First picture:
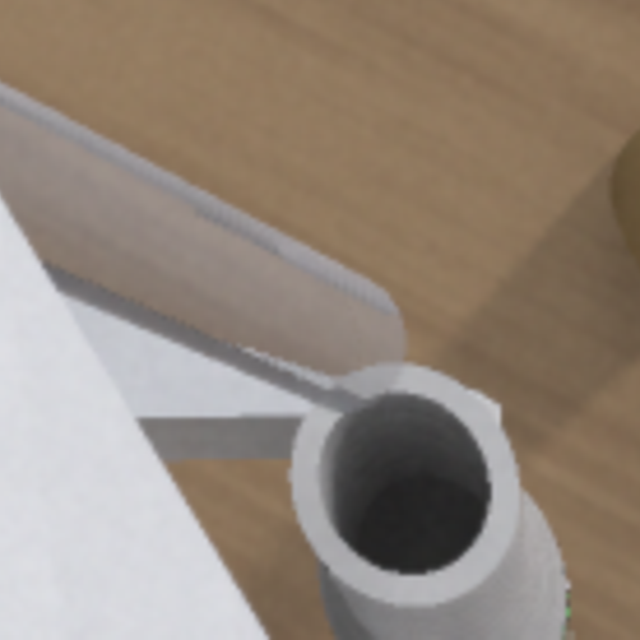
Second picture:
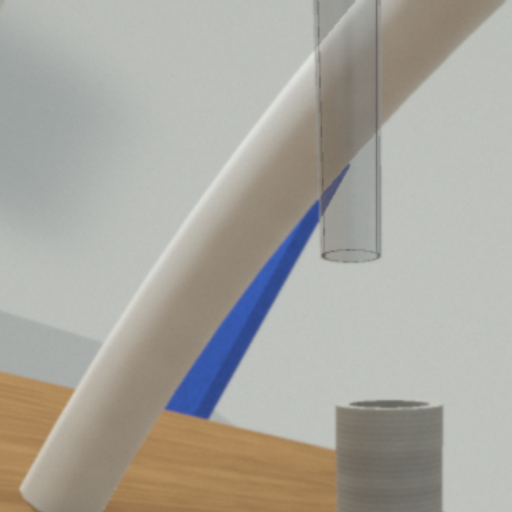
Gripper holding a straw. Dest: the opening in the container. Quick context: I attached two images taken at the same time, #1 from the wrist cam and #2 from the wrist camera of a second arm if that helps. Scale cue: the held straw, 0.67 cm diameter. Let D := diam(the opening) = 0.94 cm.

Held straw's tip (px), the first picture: (343, 342)
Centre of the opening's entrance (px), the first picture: (403, 482)
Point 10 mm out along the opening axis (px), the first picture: (392, 452)
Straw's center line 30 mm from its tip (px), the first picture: (83, 216)
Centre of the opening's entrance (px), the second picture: (389, 403)
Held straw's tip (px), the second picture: (350, 255)
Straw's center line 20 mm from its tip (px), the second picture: (348, 58)
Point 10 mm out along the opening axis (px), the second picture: (389, 316)
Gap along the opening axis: 16.7 mm
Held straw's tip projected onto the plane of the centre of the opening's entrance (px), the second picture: (351, 405)
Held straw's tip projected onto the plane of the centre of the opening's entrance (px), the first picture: (366, 400)
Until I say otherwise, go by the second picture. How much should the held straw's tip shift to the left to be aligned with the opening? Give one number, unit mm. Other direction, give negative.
-4.3
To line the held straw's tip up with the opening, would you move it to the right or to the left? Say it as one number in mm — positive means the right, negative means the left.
4.3
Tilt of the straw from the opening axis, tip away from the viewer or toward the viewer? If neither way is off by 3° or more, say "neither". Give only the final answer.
Away
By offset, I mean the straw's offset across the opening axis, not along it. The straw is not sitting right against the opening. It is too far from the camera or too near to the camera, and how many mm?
Too near to the camera, by 1.7 mm.
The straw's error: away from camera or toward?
Toward the camera.
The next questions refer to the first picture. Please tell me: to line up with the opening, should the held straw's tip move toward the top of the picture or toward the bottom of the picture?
Down
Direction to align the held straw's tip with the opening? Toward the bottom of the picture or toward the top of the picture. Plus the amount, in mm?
Down, 4.3 mm
